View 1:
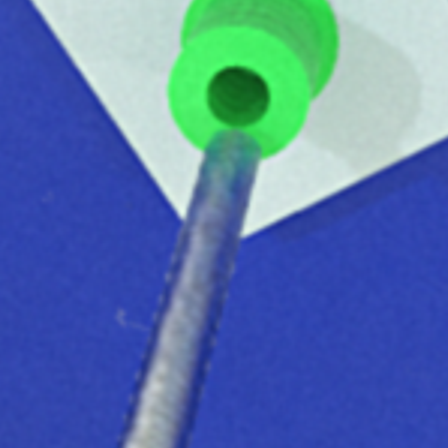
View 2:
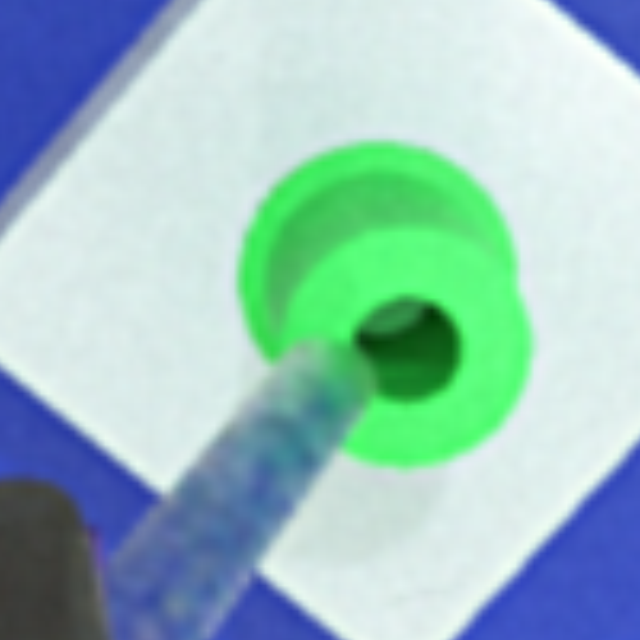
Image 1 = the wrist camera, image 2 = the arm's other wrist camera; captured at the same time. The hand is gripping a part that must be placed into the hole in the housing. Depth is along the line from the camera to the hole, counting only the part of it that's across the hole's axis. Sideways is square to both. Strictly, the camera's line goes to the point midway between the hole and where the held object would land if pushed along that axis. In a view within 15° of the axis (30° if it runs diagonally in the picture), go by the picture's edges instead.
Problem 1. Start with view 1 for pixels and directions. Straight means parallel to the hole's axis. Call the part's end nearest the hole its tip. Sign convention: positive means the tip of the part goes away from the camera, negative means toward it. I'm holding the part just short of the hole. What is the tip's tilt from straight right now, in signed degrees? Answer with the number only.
-19
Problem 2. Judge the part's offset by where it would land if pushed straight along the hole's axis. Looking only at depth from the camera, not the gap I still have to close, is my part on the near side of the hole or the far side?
It's on the far side.
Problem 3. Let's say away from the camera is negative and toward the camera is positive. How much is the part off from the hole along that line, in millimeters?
-5.5 mm
